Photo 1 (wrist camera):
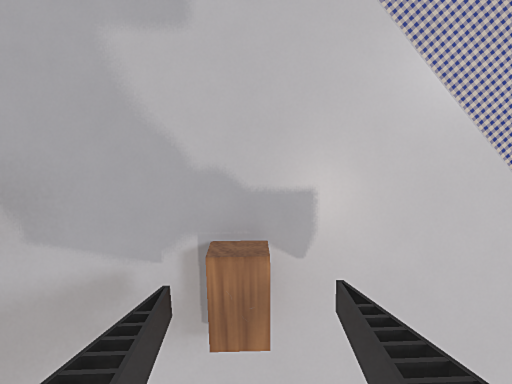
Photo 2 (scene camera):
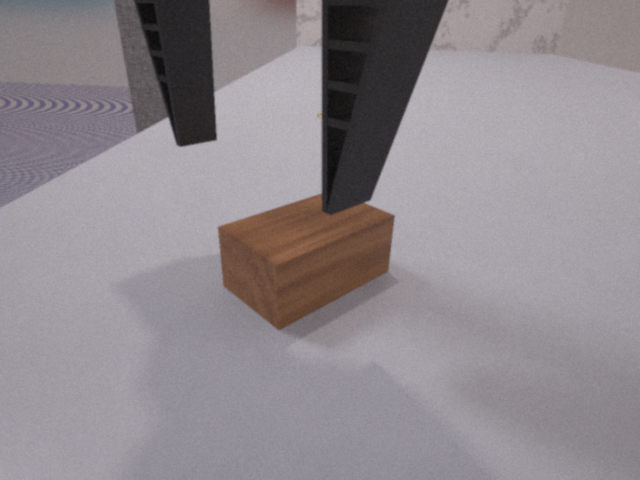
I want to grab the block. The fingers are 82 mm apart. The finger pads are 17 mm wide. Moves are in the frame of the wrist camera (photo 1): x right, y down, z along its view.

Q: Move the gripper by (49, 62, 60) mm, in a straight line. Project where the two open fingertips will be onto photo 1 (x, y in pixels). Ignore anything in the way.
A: (265, 362) and (385, 358)

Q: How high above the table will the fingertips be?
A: 3 mm

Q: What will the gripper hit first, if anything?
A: The block

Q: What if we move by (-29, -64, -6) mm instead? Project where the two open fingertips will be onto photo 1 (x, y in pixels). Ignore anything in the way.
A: (106, 170) and (278, 165)
